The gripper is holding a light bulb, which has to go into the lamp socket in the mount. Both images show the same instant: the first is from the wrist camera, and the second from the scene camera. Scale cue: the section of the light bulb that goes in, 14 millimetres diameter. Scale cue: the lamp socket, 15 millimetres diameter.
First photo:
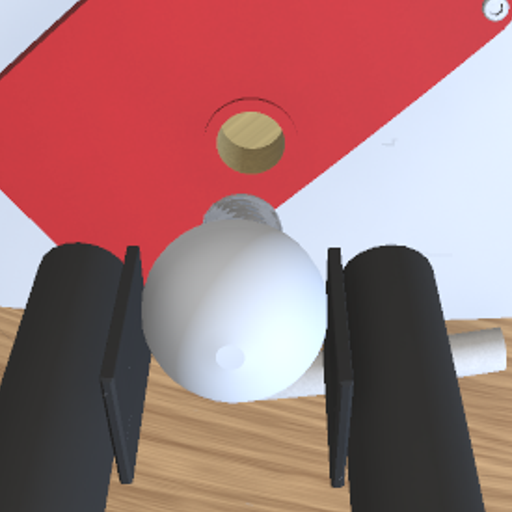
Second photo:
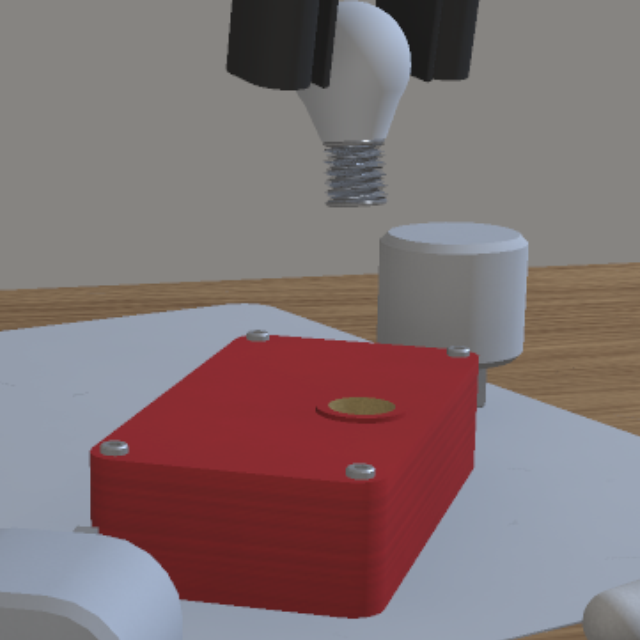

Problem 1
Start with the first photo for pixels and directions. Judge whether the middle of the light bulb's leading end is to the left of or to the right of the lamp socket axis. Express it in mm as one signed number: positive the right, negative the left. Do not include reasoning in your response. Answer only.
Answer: -0.7
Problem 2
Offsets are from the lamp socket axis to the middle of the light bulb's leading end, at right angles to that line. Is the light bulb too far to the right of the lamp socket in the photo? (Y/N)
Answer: N
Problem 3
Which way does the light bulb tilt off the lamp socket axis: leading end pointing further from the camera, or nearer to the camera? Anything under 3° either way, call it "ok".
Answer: further
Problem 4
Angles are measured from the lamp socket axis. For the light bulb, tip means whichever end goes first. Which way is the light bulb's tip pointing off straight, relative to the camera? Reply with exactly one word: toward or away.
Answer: away
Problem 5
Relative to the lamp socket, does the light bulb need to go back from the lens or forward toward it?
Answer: Back from the lens, 3.3 mm.
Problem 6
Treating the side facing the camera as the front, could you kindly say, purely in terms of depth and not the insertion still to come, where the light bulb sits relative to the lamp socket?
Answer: In front of it
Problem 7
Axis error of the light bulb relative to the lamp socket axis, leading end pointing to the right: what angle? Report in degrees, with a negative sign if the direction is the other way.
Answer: 1
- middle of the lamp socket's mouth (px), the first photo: (250, 143)
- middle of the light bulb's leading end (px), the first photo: (242, 229)
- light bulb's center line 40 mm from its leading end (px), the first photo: (231, 346)
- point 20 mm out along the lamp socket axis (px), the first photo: (248, 183)
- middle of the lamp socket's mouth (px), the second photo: (361, 405)
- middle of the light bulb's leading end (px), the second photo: (356, 204)
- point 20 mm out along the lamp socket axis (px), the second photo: (364, 318)
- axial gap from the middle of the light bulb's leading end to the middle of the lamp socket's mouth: 44.6 mm
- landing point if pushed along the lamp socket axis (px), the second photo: (351, 402)
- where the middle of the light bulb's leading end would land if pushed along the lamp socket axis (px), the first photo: (248, 129)
